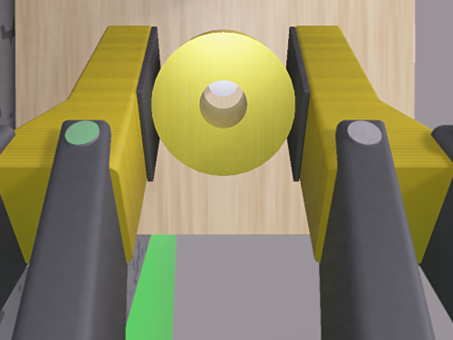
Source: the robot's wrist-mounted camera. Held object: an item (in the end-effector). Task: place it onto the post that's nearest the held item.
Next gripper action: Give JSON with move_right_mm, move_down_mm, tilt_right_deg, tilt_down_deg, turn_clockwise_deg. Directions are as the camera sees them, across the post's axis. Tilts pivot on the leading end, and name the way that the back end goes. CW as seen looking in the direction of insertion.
{"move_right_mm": -0.1, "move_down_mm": 0.1, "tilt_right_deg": 0, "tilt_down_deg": 0, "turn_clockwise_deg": 0}
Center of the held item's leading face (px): (223, 88)
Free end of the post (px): (223, 81)
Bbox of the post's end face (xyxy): [208, 66, 238, 96]
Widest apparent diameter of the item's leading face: 119 px
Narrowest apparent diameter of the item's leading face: 118 px
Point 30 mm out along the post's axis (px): (222, 104)
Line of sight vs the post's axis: 8 deg
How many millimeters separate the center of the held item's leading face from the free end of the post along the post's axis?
Hard to tell from nearly end-on: roughly 1 to 14 mm. A look from the side would help.
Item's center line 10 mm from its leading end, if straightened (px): (223, 96)
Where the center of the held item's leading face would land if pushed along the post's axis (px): (223, 81)
